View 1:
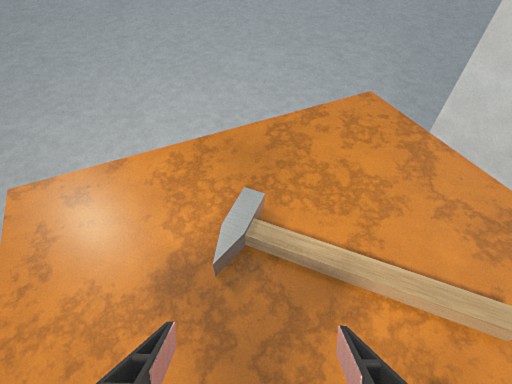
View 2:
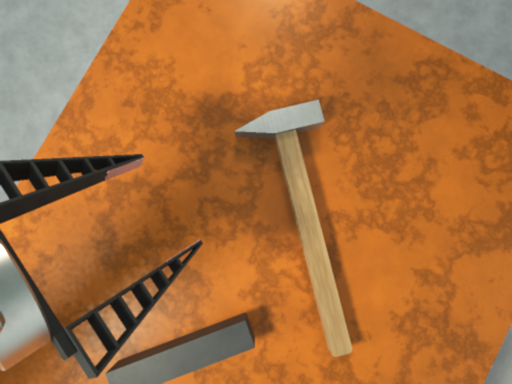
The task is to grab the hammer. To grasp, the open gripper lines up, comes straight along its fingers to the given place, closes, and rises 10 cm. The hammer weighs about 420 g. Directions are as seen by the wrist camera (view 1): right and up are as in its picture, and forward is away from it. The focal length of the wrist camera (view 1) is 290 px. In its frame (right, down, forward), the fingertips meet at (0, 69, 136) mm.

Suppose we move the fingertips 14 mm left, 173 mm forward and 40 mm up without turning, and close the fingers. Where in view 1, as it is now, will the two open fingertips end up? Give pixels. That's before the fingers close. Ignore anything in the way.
(207, 218) and (279, 219)

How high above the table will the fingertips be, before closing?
11 mm

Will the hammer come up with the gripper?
No.

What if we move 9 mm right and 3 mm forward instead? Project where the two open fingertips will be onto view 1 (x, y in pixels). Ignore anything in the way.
(196, 333) and (354, 336)

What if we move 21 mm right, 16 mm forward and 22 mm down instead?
(224, 363) and (369, 367)
